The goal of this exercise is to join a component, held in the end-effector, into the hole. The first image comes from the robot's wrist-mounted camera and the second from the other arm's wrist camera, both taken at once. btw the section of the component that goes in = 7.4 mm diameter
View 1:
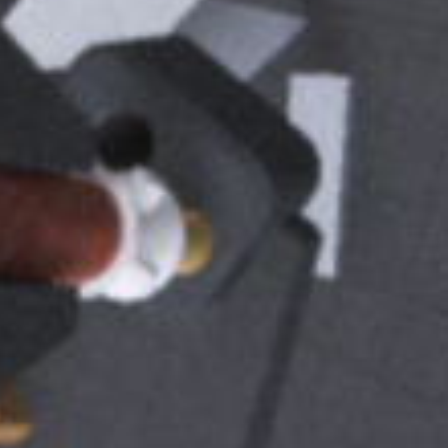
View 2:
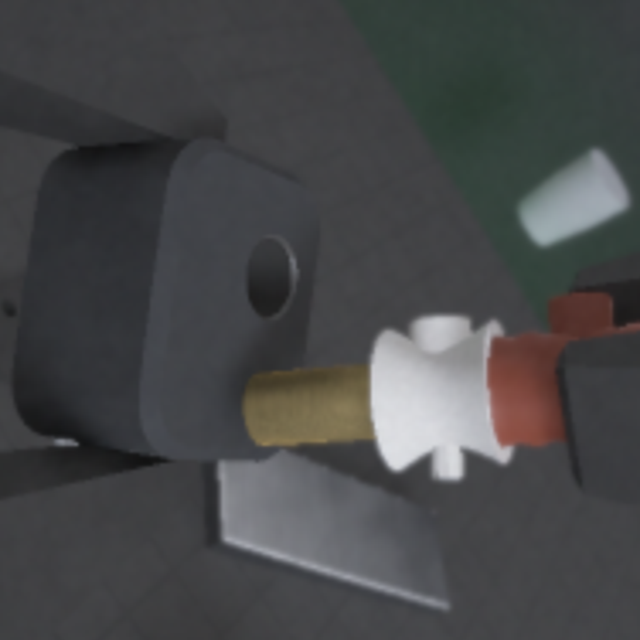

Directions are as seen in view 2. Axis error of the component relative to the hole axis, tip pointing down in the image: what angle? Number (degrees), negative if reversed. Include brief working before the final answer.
Tip at (258, 409)
20 mm back along its center line: (448, 395)
If it were straight, that would be at (432, 430)
The difference has a component of 33.7 px up in the image
At about 10.63 px/mm, that's 33.7 / 10.63 = 3.2 mm
Its rear end leans asin(3.2 / 20) = 9° that way, so its tip points down in the image
=> 9

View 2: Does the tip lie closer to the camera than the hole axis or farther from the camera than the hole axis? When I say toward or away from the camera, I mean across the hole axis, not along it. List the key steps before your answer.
View 2: tip at (258, 409), hole at (272, 277)
View 1: tip at (184, 241), hole at (122, 144)
Let g be the gap along the axis, d the offset away from view 2's camera, and s the offset downward in view 2
s ≈ 13.8 mm
In view 2 it looks -1.0 mm out along the axis: 0.81 g + 0.59 d - 0.05 s = -1.0
In view 1 it looks -3.8 mm out along the axis: 0.48 g - 0.67 d - 0.56 s = -3.8
Solving: g = 2.6 mm, d = -4.0 mm
=> Closer

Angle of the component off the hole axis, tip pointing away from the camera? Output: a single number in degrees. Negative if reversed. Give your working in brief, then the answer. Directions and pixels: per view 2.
If it were straight, the component would be seen about 53° from end-on
It's seen about 65° from end-on
Its rear end leans 65 - 53 = 12° farther from the camera, so its tip points closer to the camera
=> -12

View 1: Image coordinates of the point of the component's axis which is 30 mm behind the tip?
(52, 228)

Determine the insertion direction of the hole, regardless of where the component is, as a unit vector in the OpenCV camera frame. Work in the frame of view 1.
[0.25, -0.27, 0.93]

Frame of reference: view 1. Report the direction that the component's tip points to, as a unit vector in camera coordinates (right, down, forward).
[0.26, -0.02, 0.97]

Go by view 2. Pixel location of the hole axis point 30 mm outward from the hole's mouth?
(536, 289)

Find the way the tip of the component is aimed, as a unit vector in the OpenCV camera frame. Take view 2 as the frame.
[-0.97, 0.08, 0.22]

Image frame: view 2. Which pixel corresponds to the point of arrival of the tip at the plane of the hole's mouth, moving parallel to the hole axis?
(238, 407)

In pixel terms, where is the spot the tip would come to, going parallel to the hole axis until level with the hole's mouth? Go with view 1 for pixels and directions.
(193, 236)

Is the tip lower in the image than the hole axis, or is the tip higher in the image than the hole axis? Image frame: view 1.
Lower
